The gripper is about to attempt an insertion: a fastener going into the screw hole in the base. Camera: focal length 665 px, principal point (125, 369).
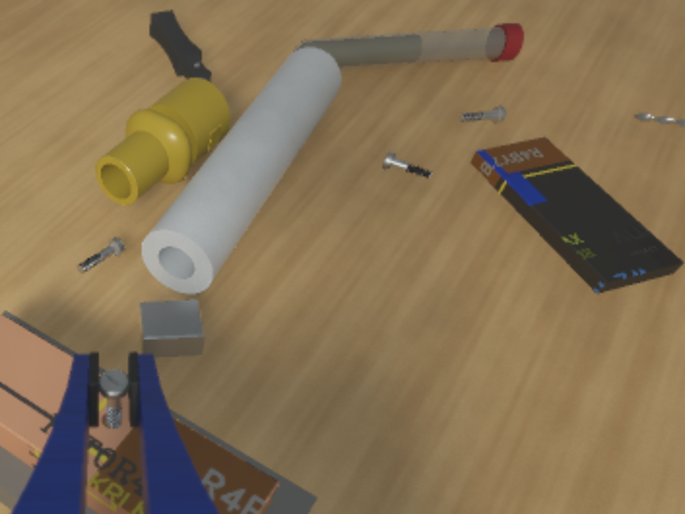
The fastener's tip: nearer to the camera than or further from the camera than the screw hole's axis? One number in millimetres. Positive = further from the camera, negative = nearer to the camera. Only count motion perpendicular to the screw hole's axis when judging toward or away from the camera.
-3.5
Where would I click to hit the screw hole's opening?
(111, 419)
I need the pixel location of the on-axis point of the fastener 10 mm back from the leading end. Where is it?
(114, 402)
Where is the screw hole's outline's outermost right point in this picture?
(121, 419)
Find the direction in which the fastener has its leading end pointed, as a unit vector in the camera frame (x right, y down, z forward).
[-0.01, 0.58, 0.81]
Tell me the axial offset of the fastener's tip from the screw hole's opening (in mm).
4.2
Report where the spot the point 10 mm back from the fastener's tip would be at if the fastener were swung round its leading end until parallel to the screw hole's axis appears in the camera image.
(114, 402)
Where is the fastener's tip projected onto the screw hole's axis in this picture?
(111, 411)
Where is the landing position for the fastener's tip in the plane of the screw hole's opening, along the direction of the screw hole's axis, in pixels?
(114, 431)
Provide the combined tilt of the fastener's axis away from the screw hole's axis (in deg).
0
